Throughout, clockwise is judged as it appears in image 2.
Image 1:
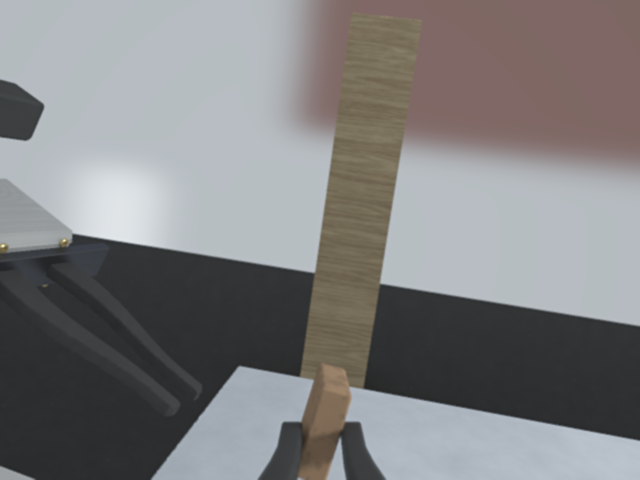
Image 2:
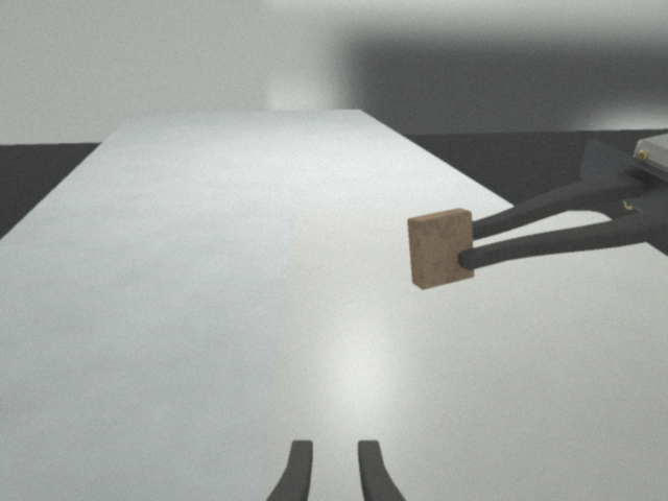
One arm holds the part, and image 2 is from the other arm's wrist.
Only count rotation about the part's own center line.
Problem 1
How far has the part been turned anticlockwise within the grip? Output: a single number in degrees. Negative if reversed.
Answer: 17
